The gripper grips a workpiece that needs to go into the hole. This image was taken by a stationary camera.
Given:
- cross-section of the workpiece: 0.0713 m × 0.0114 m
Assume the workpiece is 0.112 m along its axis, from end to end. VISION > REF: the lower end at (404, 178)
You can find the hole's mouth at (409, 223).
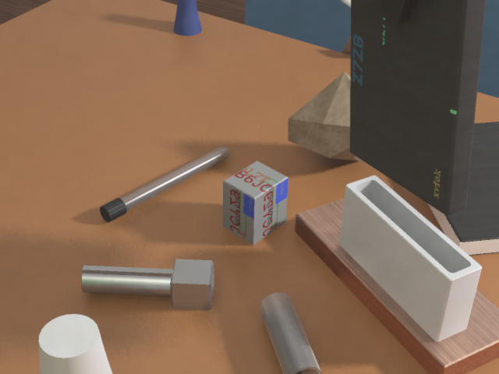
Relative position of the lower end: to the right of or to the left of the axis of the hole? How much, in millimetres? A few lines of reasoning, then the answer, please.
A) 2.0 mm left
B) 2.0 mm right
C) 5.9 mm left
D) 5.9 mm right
Lower end at (404, 178), hole at (409, 223)
Gap along the axis ≈ 19.7 mm
Pushed straight in, it lands at (398, 212)
Its miss has a component of 12.8 px to the left
Scale that way ≈ 2.18 px/mm
Offset = 12.8 / 2.18 = 5.9 mm
Final answer: C
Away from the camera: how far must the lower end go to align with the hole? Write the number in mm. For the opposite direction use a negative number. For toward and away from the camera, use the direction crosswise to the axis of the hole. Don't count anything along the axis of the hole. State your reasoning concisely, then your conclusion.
Lower end at (404, 178), hole at (409, 223)
Gap along the axis ≈ 19.7 mm
Pushed straight in, it lands at (398, 212)
Its miss has a component of 8.6 px further from the camera
Scale that way ≈ 1.3 px/mm
Offset = 8.6 / 1.3 = 6.6 mm
Final answer: -6.6
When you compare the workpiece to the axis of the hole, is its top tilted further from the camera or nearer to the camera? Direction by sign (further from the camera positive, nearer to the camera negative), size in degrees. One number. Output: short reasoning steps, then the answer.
Lower end at (404, 178)
50 mm back along its center line: (408, 76)
If it were straight, that would be at (419, 82)
The difference has a component of 4.8 px further from the camera
At about 1.13 px/mm, that's 4.8 / 1.13 = 4.2 mm
Its top leans asin(4.2 / 50) = 5° that way, so its lower end points nearer to the camera
Final answer: 5
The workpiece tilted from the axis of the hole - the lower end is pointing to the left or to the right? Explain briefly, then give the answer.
Lower end at (404, 178)
50 mm back along its center line: (408, 76)
If it were straight, that would be at (419, 82)
The difference has a component of 11.6 px to the left
At about 2.41 px/mm, that's 11.6 / 2.41 = 4.8 mm
Its top leans asin(4.8 / 50) = 6° that way, so its lower end points to the right
Final answer: Right
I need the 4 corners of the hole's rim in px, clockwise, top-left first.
(353, 186), (373, 179), (473, 265), (451, 274)
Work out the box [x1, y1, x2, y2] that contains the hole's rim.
[353, 179, 473, 274]
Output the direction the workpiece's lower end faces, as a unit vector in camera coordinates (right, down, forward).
[0.06, 0.86, 0.50]
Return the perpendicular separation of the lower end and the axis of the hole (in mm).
8.8
